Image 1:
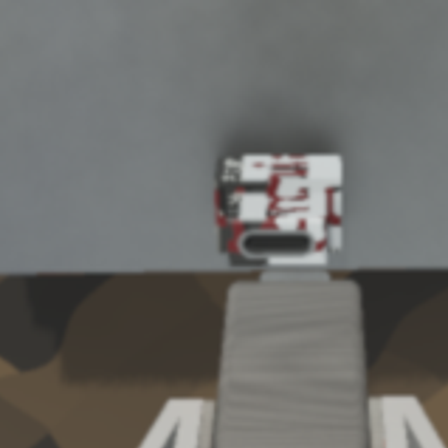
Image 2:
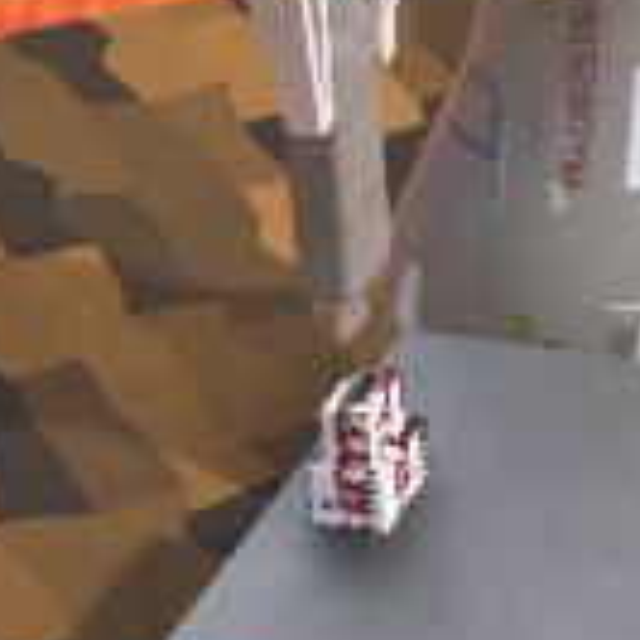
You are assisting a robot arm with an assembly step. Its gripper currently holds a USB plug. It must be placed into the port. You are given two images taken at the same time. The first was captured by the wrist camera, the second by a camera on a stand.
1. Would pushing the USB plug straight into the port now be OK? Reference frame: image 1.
No. Move the USB plug 2.3 mm left. Then push it straight in.
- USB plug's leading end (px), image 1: (295,279)
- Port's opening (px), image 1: (277,243)
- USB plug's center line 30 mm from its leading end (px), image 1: (292,417)
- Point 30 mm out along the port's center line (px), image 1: (272,367)
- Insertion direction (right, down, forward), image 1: [-0.01, -0.49, 0.87]
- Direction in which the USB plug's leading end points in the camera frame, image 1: [-0.01, -0.49, 0.87]
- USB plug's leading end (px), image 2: (349,327)
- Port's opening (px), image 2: (361,387)
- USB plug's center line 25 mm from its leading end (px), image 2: (334,146)
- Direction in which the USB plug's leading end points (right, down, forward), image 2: [-0.03, 0.85, 0.53]
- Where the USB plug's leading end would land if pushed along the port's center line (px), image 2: (355,396)
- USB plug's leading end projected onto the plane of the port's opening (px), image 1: (295,243)
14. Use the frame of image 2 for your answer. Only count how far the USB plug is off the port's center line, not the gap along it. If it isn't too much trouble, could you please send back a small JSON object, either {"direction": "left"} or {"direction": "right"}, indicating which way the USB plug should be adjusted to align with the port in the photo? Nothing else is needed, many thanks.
{"direction": "right"}
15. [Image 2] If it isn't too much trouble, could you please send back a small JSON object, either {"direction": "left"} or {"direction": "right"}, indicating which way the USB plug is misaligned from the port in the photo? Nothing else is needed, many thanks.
{"direction": "left"}
